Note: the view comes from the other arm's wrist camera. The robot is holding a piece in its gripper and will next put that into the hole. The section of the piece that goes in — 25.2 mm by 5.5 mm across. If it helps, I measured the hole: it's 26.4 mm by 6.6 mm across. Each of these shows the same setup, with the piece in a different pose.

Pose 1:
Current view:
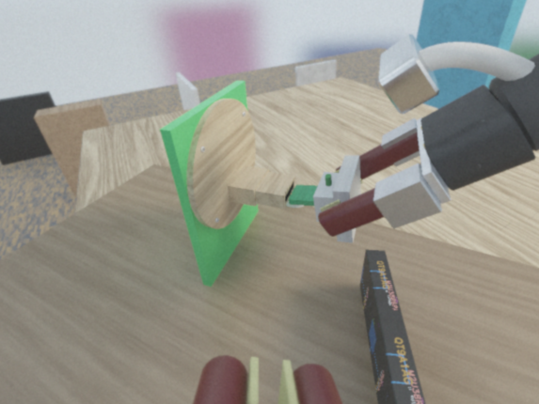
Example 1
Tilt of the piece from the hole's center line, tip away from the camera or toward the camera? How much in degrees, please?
away, 5 degrees
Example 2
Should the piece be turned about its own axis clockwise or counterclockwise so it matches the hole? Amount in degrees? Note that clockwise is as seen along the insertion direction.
0 degrees
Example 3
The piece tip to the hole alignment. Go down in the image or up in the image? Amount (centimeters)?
up, 0.2 cm
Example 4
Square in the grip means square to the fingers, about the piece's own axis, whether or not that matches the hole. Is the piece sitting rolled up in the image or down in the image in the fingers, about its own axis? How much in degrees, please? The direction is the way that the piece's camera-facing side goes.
down, 3 degrees
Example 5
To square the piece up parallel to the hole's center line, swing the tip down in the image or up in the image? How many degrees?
up, 6 degrees

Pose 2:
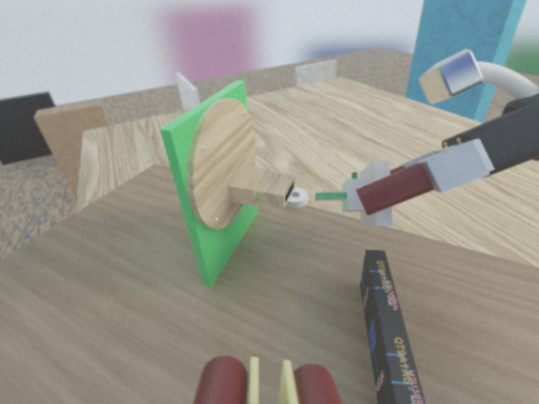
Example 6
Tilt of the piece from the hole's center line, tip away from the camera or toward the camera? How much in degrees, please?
toward, 13 degrees
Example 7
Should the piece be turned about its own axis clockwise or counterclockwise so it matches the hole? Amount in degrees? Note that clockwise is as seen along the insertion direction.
counterclockwise, 41 degrees
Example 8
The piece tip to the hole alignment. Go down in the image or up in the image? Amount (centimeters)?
up, 0.1 cm
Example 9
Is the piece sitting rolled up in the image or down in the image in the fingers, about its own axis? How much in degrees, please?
up, 9 degrees
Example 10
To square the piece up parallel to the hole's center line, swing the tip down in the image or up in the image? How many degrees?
up, 10 degrees

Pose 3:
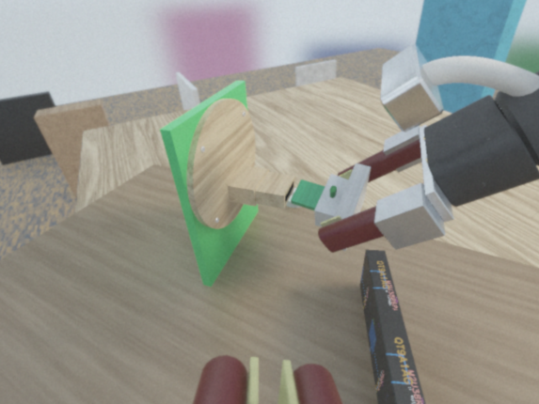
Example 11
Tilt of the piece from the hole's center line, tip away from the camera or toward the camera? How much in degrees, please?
away, 3 degrees
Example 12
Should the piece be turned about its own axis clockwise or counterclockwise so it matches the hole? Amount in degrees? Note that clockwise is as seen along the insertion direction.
clockwise, 21 degrees
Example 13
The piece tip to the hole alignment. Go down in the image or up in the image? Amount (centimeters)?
down, 0.2 cm
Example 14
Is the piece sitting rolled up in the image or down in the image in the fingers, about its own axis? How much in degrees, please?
down, 21 degrees
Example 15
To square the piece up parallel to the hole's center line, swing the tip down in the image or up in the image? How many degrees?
down, 8 degrees

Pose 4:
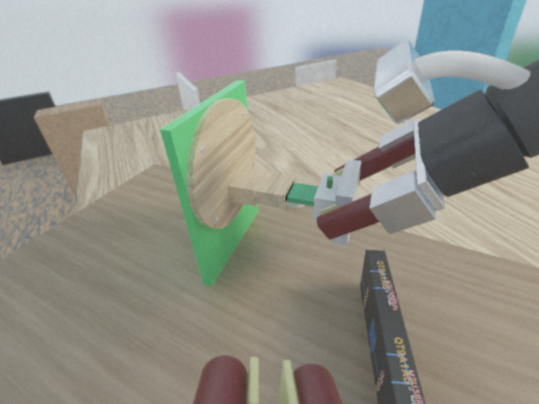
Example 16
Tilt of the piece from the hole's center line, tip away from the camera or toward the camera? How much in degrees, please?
0 degrees
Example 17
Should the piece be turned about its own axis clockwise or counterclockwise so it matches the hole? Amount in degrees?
0 degrees
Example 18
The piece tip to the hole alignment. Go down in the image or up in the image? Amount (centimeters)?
0.0 cm
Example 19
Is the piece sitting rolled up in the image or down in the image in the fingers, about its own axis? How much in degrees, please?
0 degrees
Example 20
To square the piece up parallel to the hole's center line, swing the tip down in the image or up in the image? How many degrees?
0 degrees

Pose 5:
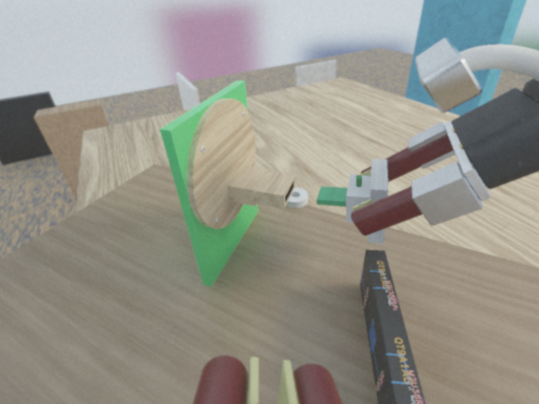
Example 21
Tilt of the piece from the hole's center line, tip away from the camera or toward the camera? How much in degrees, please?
0 degrees
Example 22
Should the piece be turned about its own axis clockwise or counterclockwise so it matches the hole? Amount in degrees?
counterclockwise, 5 degrees
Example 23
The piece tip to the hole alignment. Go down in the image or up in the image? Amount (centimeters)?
down, 0.1 cm
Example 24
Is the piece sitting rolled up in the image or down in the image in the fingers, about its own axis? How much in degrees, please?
0 degrees
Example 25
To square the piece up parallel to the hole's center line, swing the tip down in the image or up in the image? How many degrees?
up, 5 degrees

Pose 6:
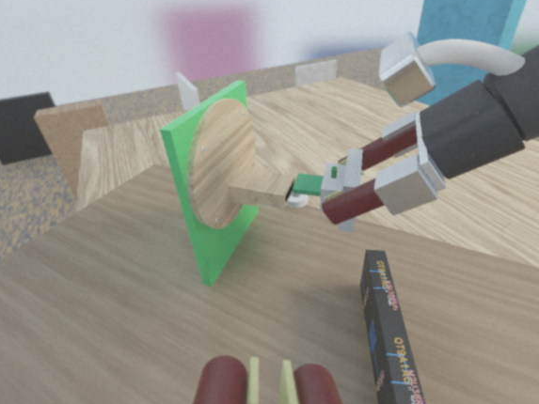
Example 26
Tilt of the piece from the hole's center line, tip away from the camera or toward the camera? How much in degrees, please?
toward, 4 degrees
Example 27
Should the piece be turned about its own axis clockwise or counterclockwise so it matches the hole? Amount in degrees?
clockwise, 4 degrees
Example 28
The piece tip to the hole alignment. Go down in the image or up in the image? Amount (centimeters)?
down, 0.9 cm
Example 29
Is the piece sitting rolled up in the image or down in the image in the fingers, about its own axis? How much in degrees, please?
down, 6 degrees
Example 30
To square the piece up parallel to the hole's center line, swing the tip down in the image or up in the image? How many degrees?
up, 2 degrees
